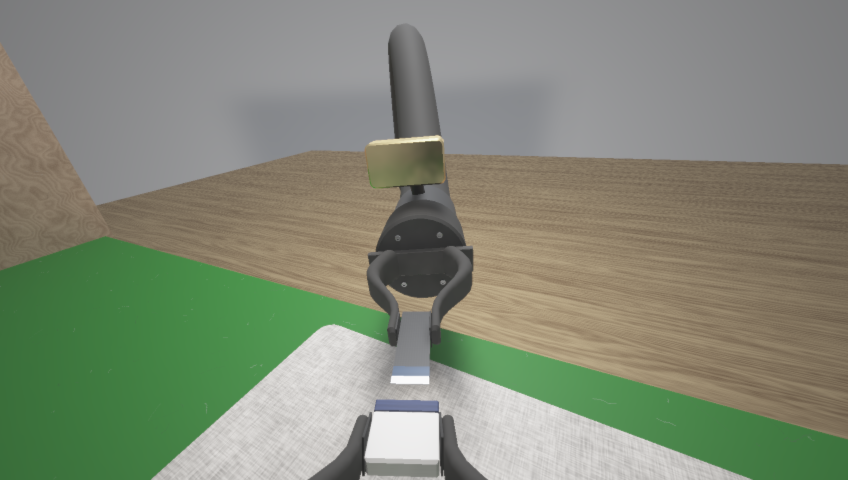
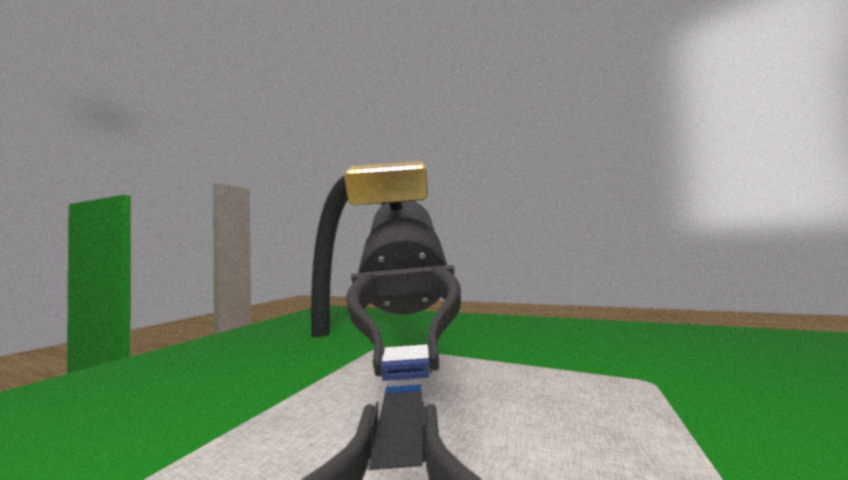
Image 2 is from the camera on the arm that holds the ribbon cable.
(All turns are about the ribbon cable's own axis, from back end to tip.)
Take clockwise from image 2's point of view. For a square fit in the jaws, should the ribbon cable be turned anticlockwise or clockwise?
Clockwise
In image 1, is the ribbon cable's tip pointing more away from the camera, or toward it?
Toward
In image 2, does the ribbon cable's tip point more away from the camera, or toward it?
Away
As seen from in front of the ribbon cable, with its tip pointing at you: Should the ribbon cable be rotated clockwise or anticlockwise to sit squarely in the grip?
Anticlockwise
